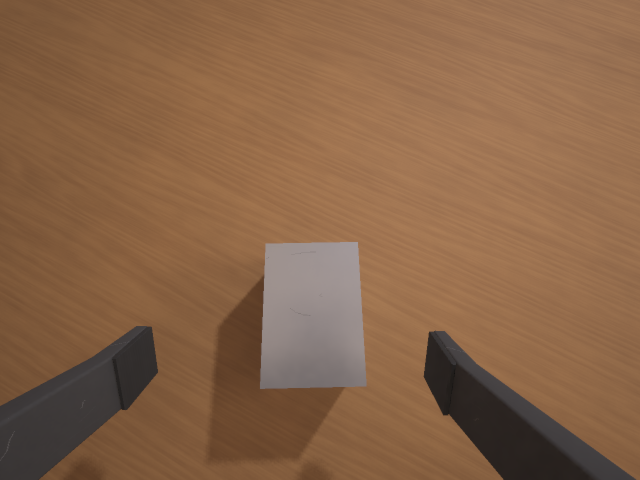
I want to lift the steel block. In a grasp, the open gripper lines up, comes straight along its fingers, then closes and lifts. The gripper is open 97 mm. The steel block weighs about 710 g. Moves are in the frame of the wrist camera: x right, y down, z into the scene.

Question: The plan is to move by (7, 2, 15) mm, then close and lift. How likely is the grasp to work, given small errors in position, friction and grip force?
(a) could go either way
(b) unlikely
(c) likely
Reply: a

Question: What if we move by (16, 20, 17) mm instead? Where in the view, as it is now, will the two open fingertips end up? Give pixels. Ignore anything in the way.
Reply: (218, 380) and (449, 384)

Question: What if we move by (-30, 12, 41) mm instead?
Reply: (145, 341) and (336, 345)

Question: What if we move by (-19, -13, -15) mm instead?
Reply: (62, 326) and (381, 331)

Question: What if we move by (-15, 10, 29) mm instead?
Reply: (160, 346) and (369, 350)

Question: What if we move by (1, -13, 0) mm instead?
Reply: (159, 314) and (429, 319)

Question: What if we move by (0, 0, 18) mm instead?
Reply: (180, 332) and (409, 336)

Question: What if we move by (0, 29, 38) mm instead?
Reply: (201, 377) and (396, 381)
